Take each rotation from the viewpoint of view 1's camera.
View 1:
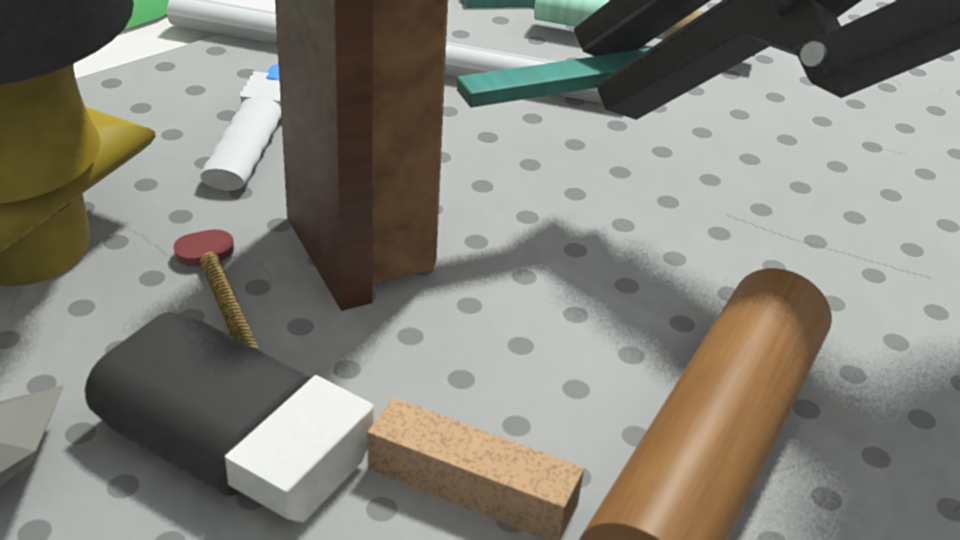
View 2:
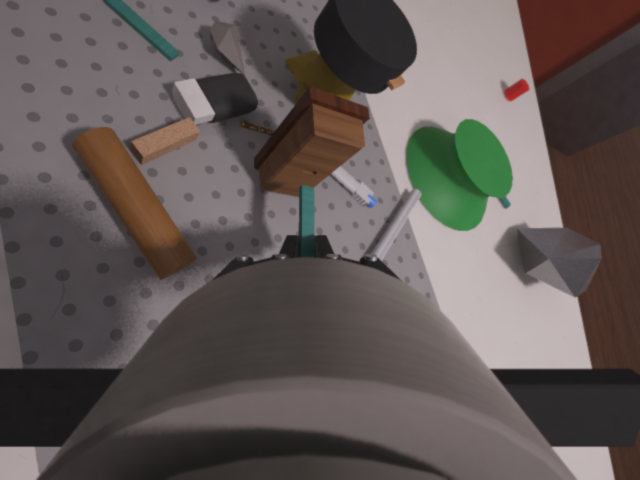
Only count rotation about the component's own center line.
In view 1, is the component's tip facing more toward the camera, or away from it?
toward
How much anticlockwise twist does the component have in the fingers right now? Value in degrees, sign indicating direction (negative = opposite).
+31
